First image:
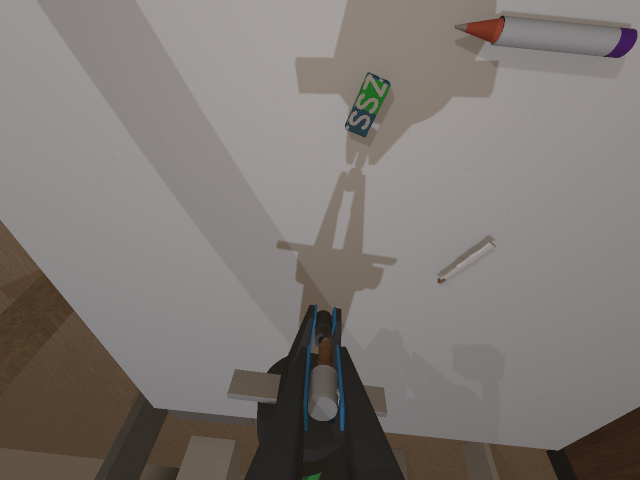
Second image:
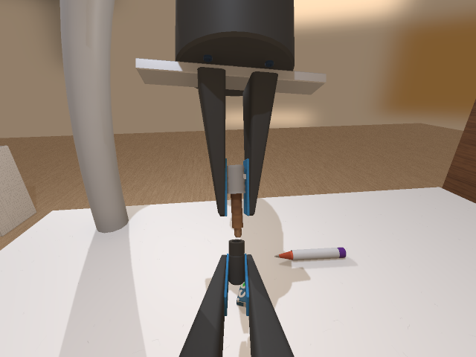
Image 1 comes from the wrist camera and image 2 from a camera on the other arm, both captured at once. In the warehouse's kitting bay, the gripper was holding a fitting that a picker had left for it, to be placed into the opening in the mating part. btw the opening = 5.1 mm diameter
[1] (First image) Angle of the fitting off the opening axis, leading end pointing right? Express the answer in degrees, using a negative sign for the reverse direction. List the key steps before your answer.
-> Leading end at (326, 339)
30 mm back along its center line: (323, 383)
If it were straight, that would be at (327, 384)
The difference has a component of 3.3 px left
At about 2.46 px/mm, that's 3.3 / 2.46 = 1.3 mm
Its tail end leans asin(1.3 / 30) = 2° that way, so its leading end points right
Final answer: 2
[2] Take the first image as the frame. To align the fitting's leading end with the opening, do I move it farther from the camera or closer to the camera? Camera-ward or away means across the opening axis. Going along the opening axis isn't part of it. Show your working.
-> The first image: leading end at (326, 339), opening at (323, 340)
The second image: leading end at (238, 237), opening at (236, 241)
Let g be the gap along the axis, d the offset away from the first image's camera, and s the offset to the right in the first image
s ≈ 1.3 mm
In the first image it looks -0.4 mm out along the axis: 0.57 g + 0.82 d - 0.01 s = -0.4
In the second image it looks 2.4 mm out along the axis: 0.97 g - 0.24 d + 0.04 s = 2.4
Solving: g = 2.0 mm, d = -1.8 mm
Final answer: farther
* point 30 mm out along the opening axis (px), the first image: (323, 384)
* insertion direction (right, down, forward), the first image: [0.01, -0.27, 0.96]
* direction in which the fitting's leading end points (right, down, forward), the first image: [0.05, -0.26, 0.96]
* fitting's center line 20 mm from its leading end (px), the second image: (236, 203)
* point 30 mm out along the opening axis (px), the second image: (236, 190)
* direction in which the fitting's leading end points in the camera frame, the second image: [0.05, 1.00, -0.03]
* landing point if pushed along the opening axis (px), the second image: (238, 240)
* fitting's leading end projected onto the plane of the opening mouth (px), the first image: (326, 337)
